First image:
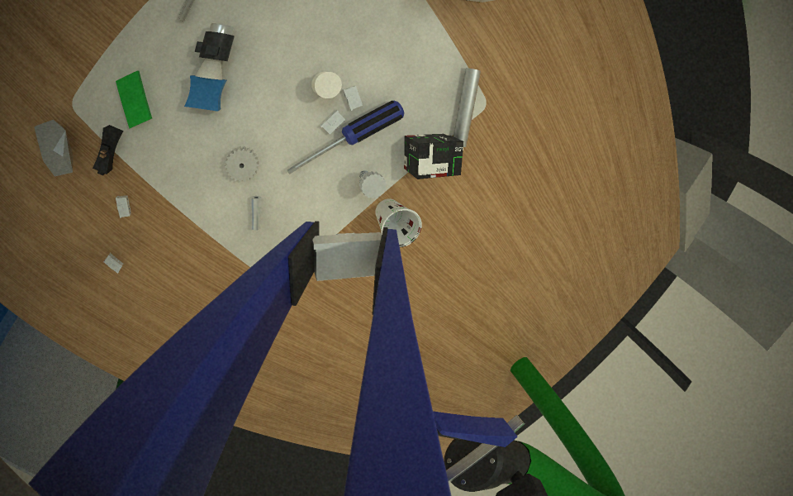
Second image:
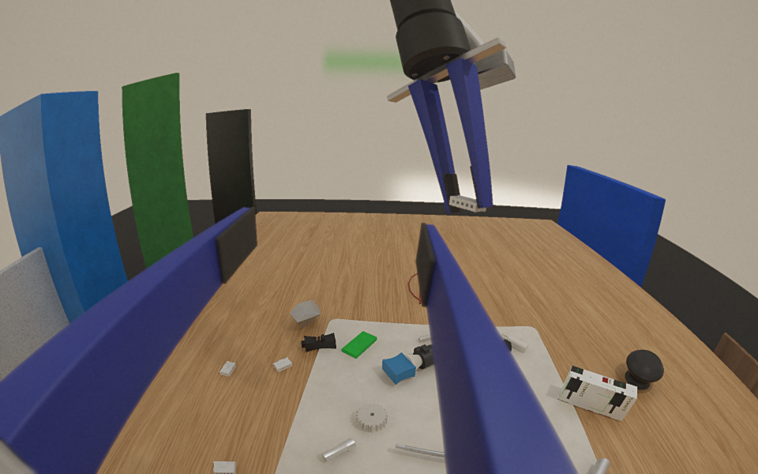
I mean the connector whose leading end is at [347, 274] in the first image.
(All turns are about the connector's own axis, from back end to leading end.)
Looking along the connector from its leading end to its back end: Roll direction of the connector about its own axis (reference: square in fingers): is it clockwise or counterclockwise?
Clockwise
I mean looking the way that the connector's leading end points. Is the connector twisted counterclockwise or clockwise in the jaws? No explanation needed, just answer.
Counterclockwise
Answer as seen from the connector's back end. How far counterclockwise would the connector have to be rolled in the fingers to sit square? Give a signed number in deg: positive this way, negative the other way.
-23
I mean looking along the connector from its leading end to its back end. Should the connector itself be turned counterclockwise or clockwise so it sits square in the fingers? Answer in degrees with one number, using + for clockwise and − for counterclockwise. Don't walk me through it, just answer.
-23
